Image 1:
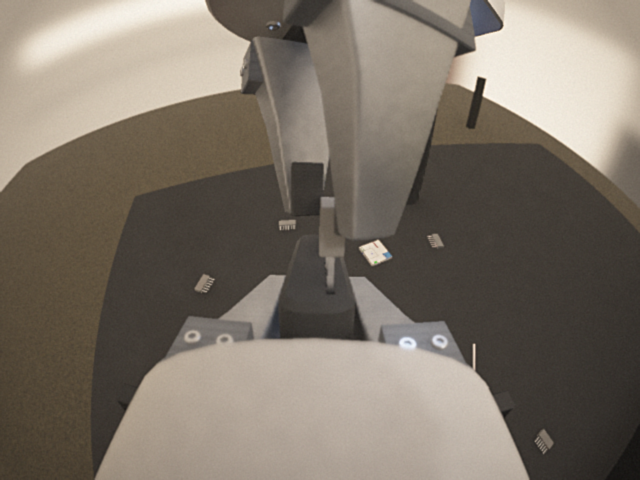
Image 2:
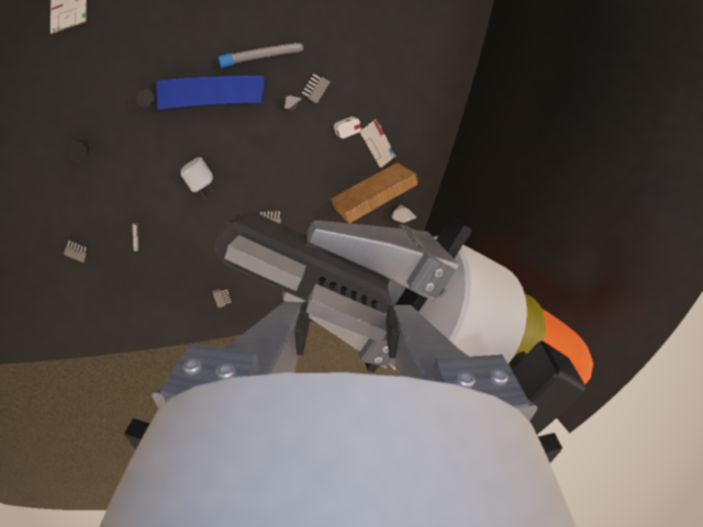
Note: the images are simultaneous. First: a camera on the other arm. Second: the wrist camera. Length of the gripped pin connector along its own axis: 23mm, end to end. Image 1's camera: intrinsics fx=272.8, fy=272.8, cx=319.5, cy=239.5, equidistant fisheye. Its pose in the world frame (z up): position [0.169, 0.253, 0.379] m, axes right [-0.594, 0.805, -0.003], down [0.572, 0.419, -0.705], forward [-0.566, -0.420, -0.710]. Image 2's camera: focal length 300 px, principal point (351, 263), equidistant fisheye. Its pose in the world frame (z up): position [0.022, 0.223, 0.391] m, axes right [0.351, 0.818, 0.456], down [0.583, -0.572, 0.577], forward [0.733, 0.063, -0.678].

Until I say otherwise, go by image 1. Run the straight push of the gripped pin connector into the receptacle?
Yes. It's lined up and straight, so slide it straight in.
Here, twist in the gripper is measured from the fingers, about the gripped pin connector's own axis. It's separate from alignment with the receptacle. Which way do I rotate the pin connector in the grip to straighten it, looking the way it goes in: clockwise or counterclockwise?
counterclockwise
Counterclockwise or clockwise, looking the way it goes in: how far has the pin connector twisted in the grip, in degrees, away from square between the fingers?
clockwise, 25 degrees
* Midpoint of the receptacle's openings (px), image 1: (329, 275)
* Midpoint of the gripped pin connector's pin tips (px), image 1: (328, 275)
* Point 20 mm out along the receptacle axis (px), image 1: (331, 213)
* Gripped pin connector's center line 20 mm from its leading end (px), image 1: (330, 212)
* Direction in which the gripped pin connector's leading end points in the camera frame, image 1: [-0.02, 0.97, 0.23]
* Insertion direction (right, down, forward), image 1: [-0.02, 0.97, 0.23]
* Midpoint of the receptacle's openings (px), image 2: (348, 291)
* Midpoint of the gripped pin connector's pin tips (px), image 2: (348, 291)
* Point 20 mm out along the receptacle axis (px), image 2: (348, 317)
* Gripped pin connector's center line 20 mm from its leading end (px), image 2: (347, 317)
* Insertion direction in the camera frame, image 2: [0.01, -0.40, 0.92]
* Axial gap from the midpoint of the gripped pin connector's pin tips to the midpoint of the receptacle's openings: 0 mm
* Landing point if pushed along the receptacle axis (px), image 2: (348, 291)
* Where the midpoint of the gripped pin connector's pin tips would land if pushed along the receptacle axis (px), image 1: (328, 275)
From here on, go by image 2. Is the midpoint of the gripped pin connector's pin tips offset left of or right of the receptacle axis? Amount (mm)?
0 mm
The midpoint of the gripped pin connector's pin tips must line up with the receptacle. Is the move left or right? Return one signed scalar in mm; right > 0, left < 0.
0
